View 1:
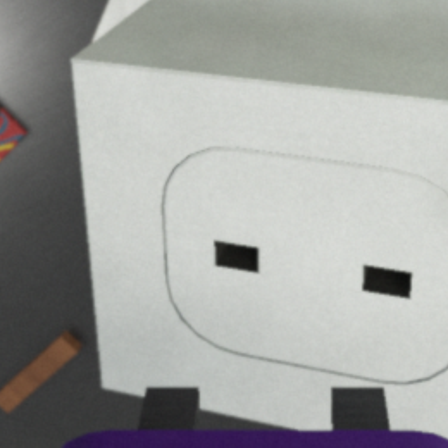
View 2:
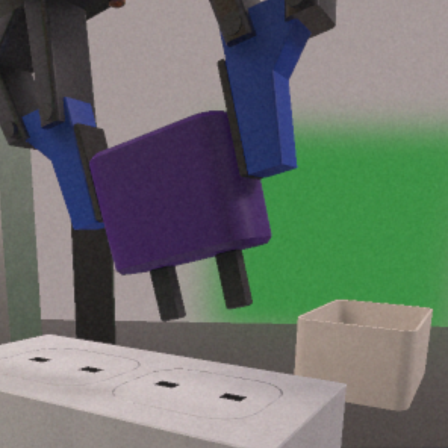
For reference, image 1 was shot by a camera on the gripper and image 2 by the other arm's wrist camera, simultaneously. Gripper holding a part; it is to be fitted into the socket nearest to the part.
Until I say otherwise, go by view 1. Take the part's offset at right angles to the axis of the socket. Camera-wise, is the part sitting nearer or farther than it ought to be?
farther

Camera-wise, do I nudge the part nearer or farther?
nearer

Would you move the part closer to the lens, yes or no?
Yes

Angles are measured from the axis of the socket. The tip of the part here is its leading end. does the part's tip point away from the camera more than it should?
yes

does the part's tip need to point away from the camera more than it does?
no

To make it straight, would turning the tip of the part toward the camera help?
Yes

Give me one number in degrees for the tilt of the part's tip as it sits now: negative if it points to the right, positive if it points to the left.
+14°

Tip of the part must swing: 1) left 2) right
2

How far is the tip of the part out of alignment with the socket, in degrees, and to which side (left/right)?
14 degrees, left
